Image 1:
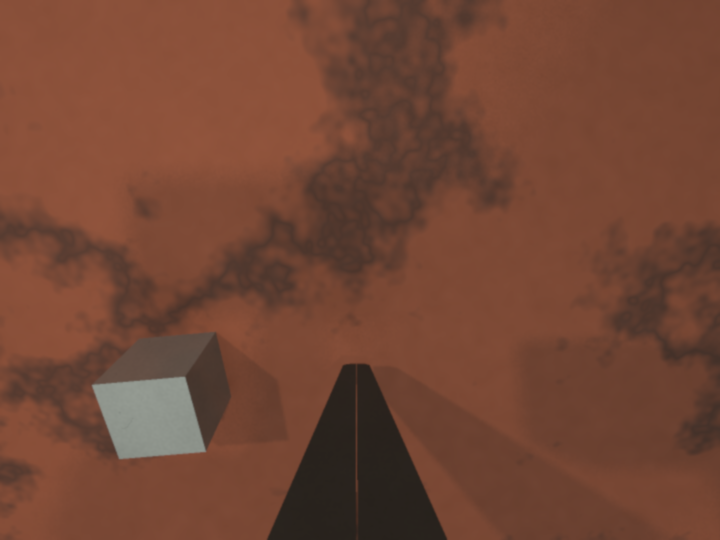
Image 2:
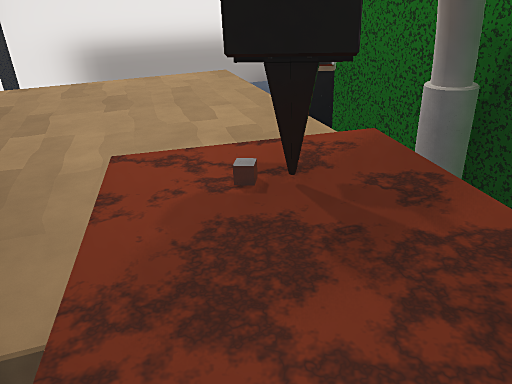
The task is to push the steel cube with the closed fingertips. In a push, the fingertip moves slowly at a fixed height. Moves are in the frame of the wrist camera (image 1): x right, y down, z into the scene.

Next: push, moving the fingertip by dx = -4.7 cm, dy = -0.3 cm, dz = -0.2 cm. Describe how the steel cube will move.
It slides, and turns counterclockwise by about 35° (seen from above).

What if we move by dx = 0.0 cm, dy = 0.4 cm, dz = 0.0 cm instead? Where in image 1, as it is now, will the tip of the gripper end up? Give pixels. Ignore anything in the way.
[356, 386]

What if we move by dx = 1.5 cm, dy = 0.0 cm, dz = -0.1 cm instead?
[412, 372]
